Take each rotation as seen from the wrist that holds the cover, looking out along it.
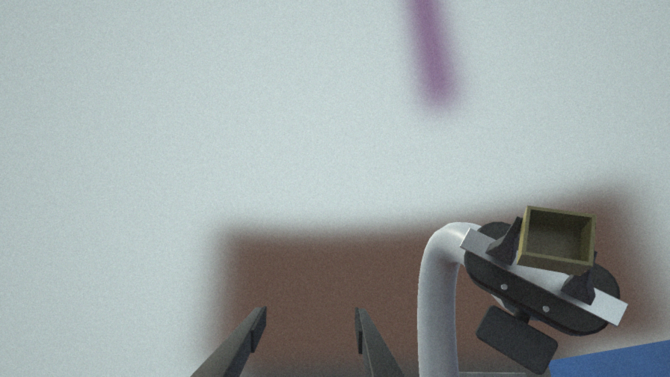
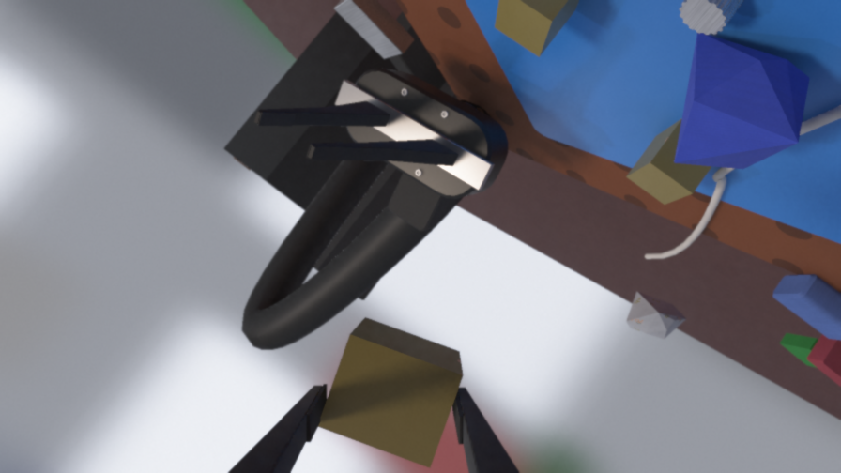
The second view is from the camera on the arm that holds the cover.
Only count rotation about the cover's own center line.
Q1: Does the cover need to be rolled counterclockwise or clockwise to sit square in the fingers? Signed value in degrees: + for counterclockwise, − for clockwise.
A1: 19
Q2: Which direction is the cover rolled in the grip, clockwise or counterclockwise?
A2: Clockwise
